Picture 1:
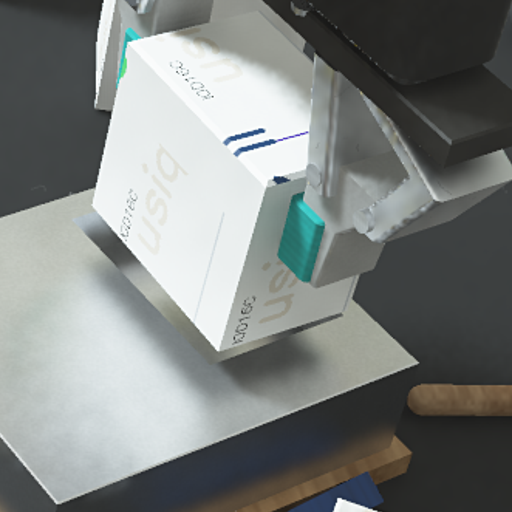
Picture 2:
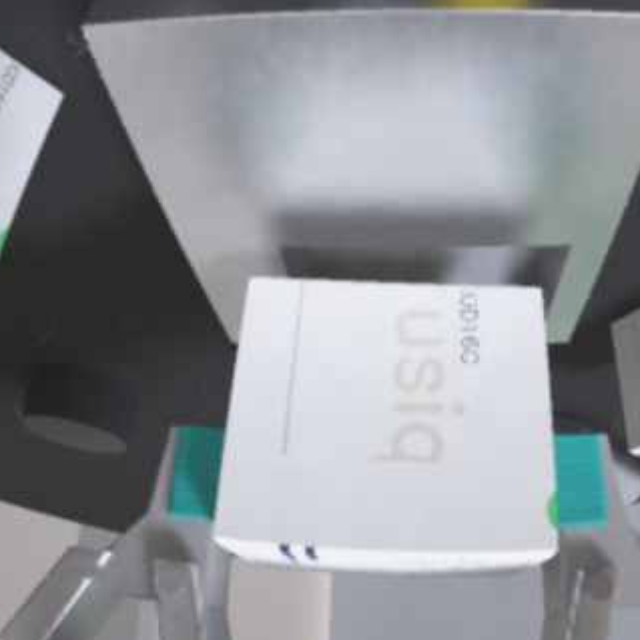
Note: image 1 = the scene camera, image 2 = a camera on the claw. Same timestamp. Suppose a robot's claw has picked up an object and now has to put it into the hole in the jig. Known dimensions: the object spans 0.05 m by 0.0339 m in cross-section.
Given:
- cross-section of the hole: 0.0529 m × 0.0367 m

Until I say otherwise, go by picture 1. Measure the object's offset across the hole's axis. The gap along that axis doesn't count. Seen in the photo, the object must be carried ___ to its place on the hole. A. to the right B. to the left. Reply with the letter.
B
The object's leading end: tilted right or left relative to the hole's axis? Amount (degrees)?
1.2 deg left
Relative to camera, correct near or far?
Far
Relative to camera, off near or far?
Near
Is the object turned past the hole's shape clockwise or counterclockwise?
clockwise
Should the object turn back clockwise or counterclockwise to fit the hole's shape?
counterclockwise
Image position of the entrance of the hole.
(205, 266)
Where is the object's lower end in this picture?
(216, 260)
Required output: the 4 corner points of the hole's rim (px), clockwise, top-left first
(71, 219), (200, 177), (343, 315), (210, 365)
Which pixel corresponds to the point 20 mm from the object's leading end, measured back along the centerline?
(236, 189)
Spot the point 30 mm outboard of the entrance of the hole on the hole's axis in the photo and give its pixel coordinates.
(231, 160)
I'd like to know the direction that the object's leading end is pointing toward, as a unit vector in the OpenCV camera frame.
[-0.11, 0.72, 0.69]
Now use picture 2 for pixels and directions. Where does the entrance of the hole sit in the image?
(424, 296)
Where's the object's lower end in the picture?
(394, 323)
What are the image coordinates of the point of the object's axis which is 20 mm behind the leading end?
(390, 423)
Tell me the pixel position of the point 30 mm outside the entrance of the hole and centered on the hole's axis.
(426, 440)
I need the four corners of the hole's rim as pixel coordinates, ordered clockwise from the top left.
(278, 247), (571, 245), (541, 333), (306, 334)
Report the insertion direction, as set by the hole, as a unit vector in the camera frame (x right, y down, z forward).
[0.01, -0.79, 0.62]
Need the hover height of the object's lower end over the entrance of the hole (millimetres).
7.6
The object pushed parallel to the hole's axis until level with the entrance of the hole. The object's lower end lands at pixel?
(394, 289)
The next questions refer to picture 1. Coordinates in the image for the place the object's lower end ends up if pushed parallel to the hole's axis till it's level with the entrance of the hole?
(210, 286)
